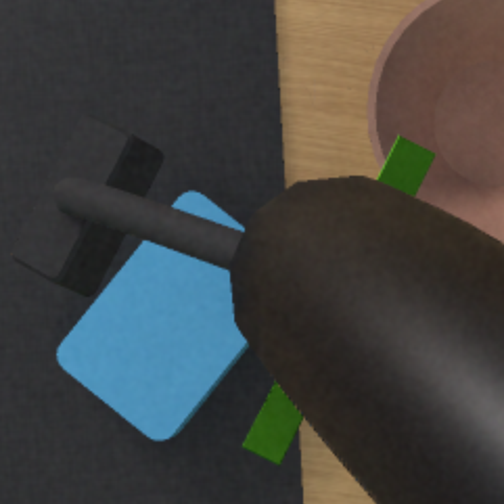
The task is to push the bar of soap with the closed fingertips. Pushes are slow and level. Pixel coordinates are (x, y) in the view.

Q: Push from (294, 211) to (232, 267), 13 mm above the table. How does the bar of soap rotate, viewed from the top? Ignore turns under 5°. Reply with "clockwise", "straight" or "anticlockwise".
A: straight
